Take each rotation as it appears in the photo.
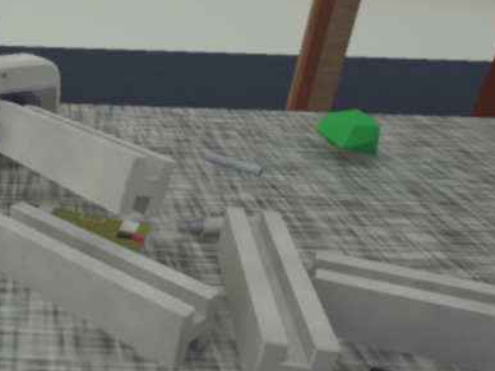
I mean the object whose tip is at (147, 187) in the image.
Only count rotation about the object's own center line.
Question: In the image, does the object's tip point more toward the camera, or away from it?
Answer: toward

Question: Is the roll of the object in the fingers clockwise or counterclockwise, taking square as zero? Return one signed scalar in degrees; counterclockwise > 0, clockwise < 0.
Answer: -16

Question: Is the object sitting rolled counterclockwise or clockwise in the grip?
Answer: clockwise
